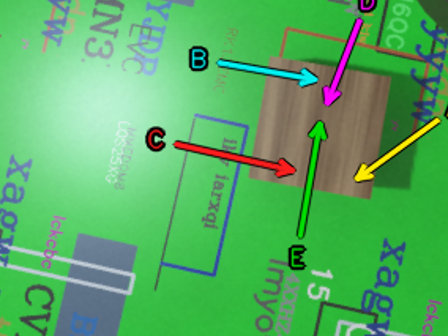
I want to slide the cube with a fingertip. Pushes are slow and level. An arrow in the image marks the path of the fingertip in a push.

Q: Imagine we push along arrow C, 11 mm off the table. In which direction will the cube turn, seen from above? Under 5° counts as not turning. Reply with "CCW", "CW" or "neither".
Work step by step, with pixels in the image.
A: The push goes from (176, 144) to (292, 170).
In the image, it goes mostly right.
The center of mass is at (319, 125).
The push's line passes below the center of mass.
Pushing right, below the center of mass, turns it counterclockwise.
Answer: CCW
